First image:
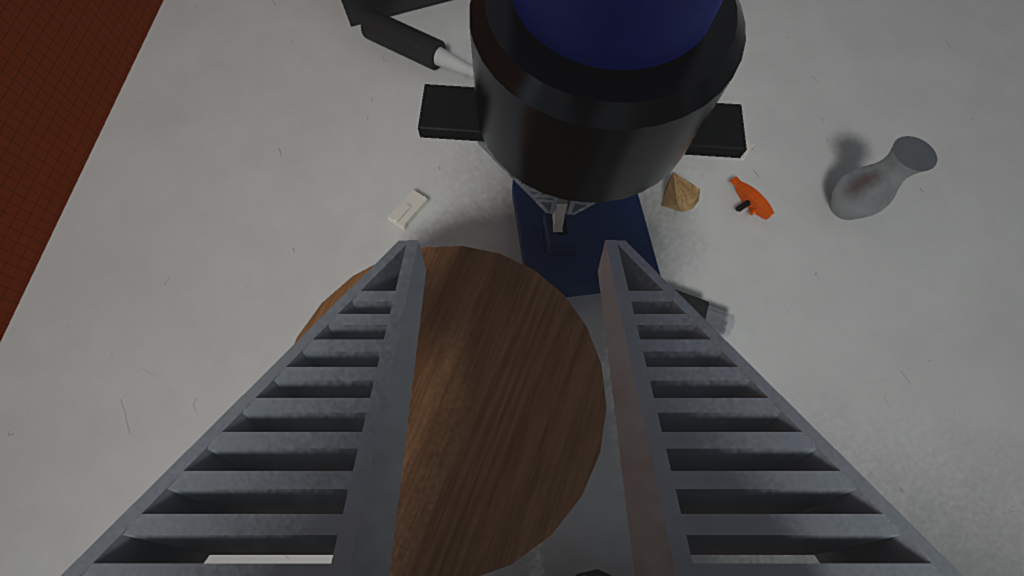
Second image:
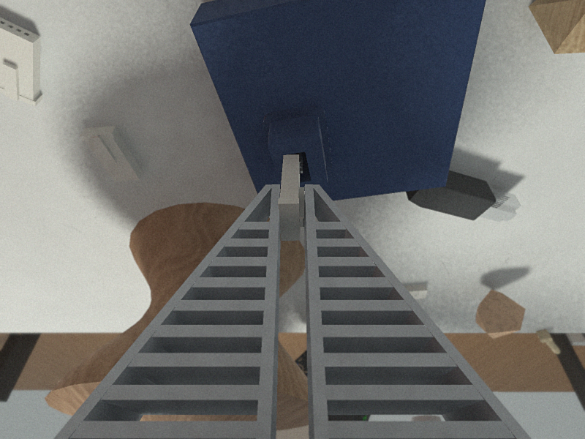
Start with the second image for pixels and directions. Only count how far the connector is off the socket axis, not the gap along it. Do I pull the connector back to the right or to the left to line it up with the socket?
right
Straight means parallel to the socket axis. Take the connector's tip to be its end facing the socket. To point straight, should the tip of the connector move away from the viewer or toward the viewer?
toward
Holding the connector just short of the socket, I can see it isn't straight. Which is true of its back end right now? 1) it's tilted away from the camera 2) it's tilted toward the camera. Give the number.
2
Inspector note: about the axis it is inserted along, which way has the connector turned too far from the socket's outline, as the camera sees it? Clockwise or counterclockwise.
clockwise
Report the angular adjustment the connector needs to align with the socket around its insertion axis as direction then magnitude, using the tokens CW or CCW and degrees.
CCW 9
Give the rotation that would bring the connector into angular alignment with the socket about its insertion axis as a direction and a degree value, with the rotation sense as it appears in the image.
anticlockwise 9 deg
